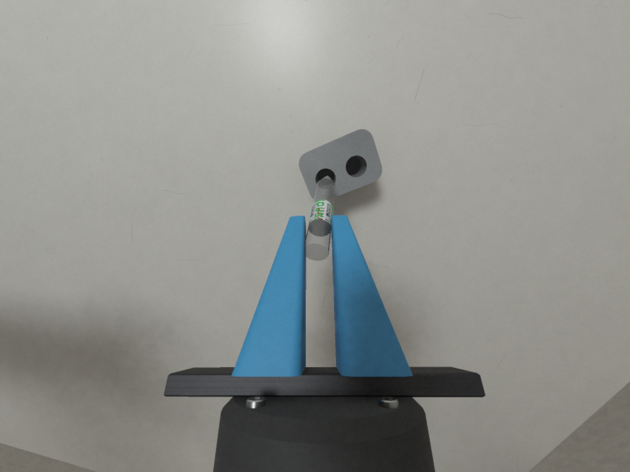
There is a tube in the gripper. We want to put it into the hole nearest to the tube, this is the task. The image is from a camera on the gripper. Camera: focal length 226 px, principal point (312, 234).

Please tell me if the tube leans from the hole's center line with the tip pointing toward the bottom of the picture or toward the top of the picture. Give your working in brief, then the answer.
Tip at (327, 177)
50 mm back along its center line: (317, 241)
If it were straight, that would be at (327, 187)
The difference has a component of 56.6 px toward the bottom of the picture
At about 2.56 px/mm, that's 56.6 / 2.56 = 22.1 mm
Its rear end leans asin(22.1 / 50) = 26° that way, so its tip points toward the top of the picture
Answer: up
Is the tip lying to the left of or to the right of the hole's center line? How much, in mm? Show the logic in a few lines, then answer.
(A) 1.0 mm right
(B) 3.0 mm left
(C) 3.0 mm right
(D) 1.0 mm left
Tip at (327, 177), hole at (325, 179)
Gap along the axis ≈ 10.3 mm
Pushed straight in, it lands at (327, 176)
Its miss has a component of 1.7 px to the right
Scale that way ≈ 1.65 px/mm
Offset = 1.7 / 1.65 = 1.0 mm
Answer: A
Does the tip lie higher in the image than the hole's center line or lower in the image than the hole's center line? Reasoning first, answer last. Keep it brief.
Tip at (327, 177), hole at (325, 179)
Gap along the axis ≈ 10.3 mm
Pushed straight in, it lands at (327, 176)
Its miss has a component of 2.2 px toward the top of the picture
Scale that way ≈ 1.69 px/mm
Offset = 2.2 / 1.69 = 1.3 mm
Answer: higher
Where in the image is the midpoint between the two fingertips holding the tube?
(318, 220)
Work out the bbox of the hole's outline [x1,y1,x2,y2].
[315, 168, 335, 189]
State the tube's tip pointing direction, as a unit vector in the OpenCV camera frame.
[0.12, -0.69, 0.71]
